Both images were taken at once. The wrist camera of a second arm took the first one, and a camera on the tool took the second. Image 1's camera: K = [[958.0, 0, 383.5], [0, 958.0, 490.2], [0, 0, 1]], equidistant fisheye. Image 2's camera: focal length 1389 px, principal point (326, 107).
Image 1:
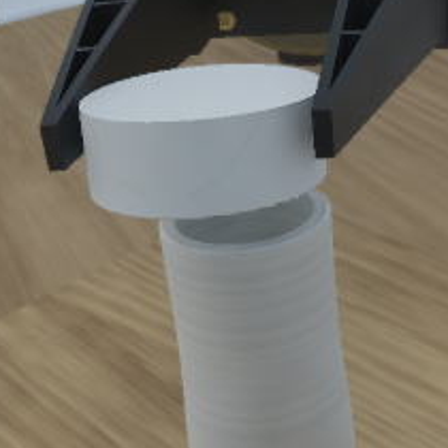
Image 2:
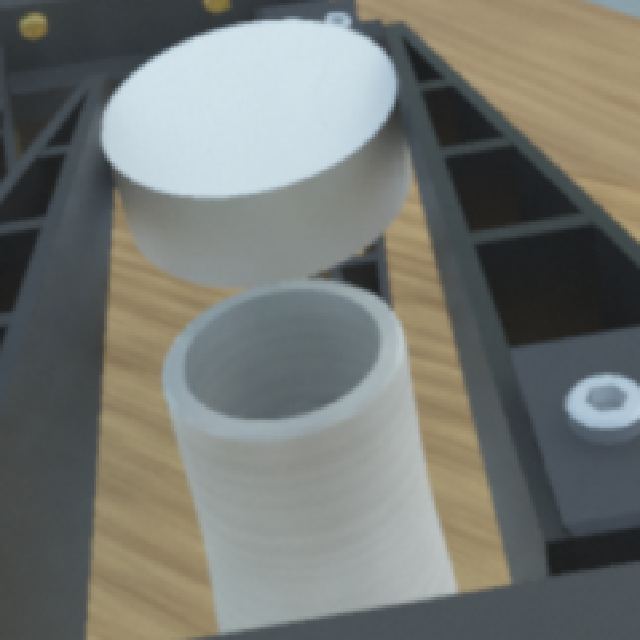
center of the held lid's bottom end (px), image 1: (208, 177)
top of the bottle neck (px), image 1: (244, 211)
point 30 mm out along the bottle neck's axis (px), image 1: (225, 36)
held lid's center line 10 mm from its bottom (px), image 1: (203, 111)
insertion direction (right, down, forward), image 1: [0.02, 0.73, 0.68]
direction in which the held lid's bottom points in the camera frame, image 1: [0.00, 0.80, 0.60]
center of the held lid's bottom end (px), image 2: (269, 191)
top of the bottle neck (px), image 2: (281, 351)
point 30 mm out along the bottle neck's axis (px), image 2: (233, 129)
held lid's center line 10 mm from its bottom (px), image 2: (253, 124)
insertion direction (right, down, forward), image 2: [0.15, 0.86, 0.48]
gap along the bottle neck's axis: 13 mm
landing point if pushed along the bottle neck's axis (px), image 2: (287, 276)
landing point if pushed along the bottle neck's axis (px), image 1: (218, 253)

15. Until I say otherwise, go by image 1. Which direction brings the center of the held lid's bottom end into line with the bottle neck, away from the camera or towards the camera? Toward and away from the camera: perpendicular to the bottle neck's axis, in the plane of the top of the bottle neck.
away

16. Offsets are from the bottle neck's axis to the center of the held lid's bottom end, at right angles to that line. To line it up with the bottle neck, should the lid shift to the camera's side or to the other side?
the other side

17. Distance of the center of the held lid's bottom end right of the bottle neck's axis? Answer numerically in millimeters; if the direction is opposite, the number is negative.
-5

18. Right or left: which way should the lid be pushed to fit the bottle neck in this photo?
It should be pushed to the right.

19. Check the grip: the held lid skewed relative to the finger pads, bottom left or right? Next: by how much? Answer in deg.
0.9° left

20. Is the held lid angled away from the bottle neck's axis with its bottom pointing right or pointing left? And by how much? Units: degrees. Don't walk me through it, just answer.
2.2° left

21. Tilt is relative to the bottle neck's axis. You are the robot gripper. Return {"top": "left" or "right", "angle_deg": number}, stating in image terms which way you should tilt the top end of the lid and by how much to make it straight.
{"top": "left", "angle_deg": 2.2}

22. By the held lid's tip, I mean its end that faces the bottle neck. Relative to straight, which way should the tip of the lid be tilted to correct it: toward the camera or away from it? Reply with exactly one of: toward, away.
away

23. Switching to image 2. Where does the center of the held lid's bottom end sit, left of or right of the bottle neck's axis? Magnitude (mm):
3 mm right

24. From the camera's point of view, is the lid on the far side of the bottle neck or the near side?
The far side

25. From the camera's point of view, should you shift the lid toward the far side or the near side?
The near side
